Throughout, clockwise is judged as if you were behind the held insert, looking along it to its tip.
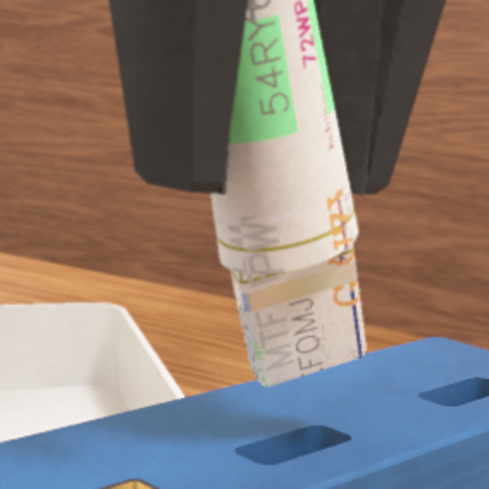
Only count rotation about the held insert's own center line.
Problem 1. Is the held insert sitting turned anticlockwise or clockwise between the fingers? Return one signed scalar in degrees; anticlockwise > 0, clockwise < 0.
-25
